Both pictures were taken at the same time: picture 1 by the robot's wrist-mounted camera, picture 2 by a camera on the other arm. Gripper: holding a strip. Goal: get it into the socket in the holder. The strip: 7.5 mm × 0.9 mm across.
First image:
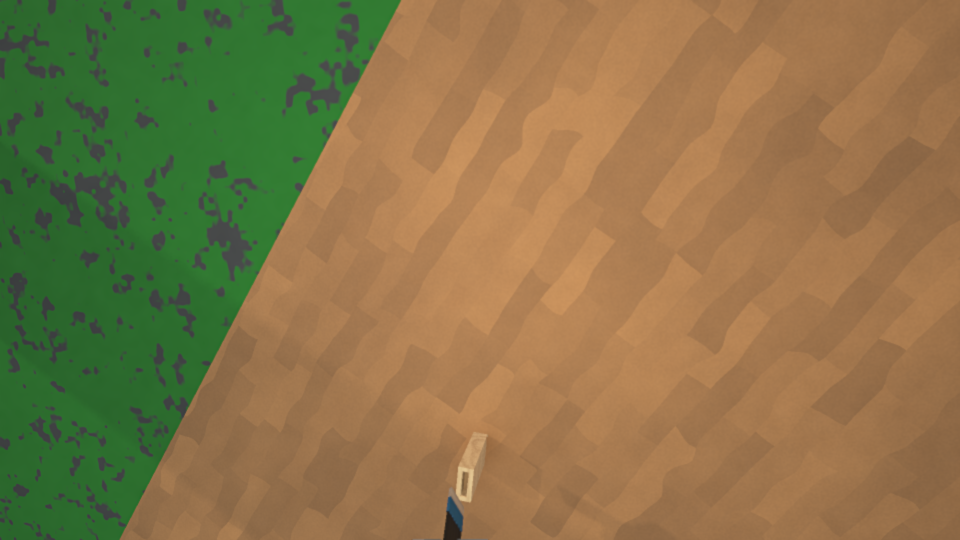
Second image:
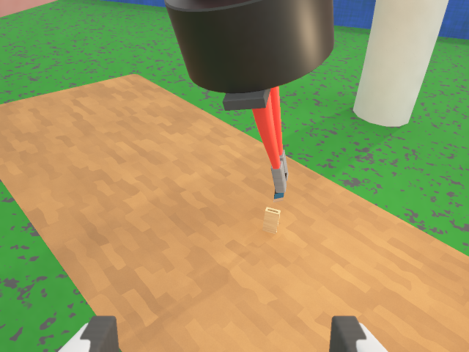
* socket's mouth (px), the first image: (464, 484)
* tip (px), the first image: (456, 497)
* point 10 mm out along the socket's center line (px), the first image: (456, 504)
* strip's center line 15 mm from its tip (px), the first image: (452, 535)
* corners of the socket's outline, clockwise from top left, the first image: (462, 471), (468, 473), (466, 497), (460, 495)
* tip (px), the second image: (278, 201)
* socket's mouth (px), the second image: (273, 210)
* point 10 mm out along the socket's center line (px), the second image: (274, 200)
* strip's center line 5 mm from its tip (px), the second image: (278, 196)
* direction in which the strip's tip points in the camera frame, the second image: [0.01, 0.69, 0.73]
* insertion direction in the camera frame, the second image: [-0.06, 0.80, 0.60]
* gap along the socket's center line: 10.6 mm
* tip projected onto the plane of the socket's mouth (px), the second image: (276, 211)
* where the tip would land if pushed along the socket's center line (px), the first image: (465, 476)

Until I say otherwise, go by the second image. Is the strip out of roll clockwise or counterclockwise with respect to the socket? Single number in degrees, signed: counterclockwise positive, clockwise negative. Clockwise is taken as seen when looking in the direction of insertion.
33

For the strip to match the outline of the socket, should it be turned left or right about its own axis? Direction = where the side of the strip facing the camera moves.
left

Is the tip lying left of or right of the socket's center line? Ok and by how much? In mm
right, 2.8 mm

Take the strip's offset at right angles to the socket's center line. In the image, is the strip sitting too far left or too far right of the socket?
Right

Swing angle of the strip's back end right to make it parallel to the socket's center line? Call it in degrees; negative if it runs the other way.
2

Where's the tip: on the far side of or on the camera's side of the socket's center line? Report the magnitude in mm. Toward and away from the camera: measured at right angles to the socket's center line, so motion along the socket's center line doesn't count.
camera's side, 0.4 mm

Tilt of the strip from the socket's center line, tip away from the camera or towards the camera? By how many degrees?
away, 11 degrees

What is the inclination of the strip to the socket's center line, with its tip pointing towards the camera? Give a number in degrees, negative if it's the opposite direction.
-11

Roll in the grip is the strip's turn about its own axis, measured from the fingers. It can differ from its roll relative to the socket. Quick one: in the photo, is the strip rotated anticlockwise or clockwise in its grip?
It's rotated anticlockwise in its grip.

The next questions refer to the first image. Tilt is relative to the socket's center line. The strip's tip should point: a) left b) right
b

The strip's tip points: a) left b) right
a
